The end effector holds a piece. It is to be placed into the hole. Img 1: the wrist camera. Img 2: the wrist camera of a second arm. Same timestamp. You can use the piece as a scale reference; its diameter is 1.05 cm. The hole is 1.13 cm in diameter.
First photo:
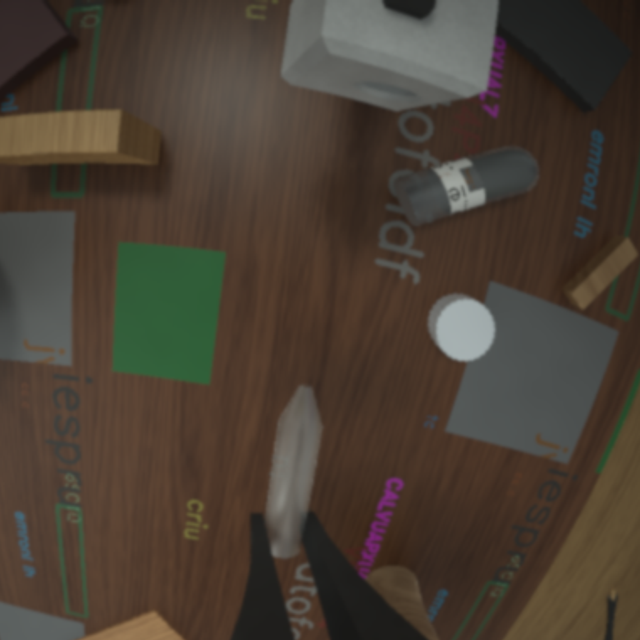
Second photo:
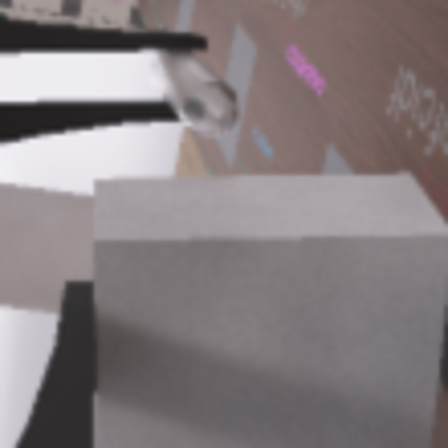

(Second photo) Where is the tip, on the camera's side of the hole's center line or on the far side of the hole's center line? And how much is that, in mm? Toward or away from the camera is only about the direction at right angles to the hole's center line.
2.7 mm to the camera's side
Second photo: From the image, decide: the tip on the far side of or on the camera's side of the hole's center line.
Camera's side
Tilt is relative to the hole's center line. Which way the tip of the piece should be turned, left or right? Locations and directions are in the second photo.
It should be turned to the left.
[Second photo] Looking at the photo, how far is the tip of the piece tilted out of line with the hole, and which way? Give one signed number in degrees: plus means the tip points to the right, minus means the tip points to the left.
8°
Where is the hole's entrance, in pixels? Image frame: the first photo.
(388, 92)
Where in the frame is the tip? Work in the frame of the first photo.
(305, 385)
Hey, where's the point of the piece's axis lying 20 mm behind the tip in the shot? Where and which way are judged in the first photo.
(294, 463)
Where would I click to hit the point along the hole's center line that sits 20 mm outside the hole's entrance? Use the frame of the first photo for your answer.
(372, 183)
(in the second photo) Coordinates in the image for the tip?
(224, 121)
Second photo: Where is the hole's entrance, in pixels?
(248, 310)
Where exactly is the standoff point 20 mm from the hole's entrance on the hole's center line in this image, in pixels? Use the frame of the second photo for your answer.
(232, 248)
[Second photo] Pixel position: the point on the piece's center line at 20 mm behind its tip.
(199, 96)
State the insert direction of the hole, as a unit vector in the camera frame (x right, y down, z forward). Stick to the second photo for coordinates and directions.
[-0.01, 0.38, -0.92]
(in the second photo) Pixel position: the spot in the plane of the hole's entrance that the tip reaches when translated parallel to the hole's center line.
(278, 281)
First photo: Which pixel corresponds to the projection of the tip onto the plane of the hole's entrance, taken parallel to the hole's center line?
(363, 89)
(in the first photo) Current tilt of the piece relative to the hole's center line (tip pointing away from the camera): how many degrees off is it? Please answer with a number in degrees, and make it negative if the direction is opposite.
+7
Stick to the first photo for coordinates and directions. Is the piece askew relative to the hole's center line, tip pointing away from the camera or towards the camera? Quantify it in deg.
7° away
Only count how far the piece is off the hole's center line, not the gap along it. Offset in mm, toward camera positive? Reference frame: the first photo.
-2.2 mm
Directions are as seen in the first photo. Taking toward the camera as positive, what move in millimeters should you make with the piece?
2.2 mm
